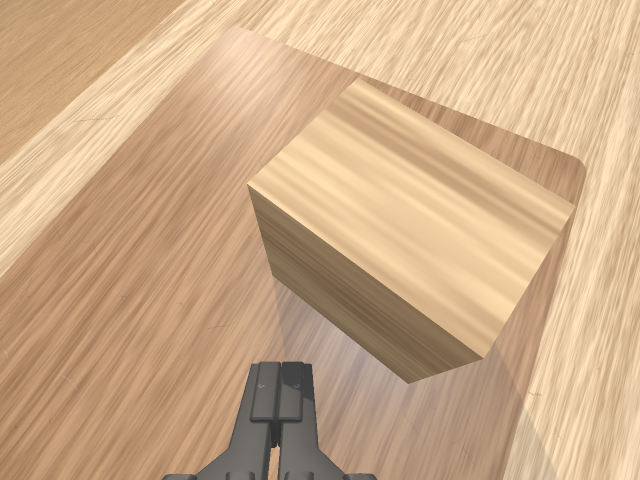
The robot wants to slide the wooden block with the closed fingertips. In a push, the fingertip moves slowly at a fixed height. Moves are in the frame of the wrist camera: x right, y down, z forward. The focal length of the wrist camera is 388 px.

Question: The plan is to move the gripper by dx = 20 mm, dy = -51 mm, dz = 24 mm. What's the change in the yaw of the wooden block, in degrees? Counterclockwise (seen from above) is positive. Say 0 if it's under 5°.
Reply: -21
